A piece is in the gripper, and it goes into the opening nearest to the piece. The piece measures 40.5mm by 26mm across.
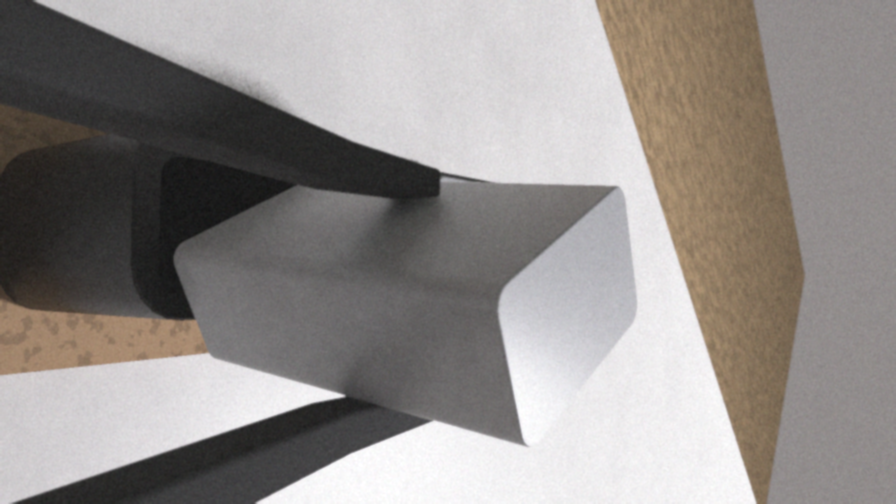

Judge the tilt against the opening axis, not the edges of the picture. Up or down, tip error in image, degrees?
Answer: Up 5°
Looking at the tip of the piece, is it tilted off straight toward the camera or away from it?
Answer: Away
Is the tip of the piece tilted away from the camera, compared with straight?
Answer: Yes
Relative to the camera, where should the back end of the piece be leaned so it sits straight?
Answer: Away from the camera
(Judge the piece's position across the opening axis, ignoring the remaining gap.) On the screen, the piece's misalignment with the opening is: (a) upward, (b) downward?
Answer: (b) downward
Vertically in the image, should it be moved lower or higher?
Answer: Higher
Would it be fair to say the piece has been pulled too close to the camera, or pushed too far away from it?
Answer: pushed
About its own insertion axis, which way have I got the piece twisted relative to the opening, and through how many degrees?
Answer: Counterclockwise, through 27 degrees.
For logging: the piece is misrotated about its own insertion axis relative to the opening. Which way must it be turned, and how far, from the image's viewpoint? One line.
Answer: clockwise 27 degrees
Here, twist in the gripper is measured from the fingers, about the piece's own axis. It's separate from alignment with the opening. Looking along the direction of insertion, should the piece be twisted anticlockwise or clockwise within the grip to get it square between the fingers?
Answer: clockwise
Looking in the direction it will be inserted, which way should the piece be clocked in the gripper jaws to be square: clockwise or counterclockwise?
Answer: Clockwise
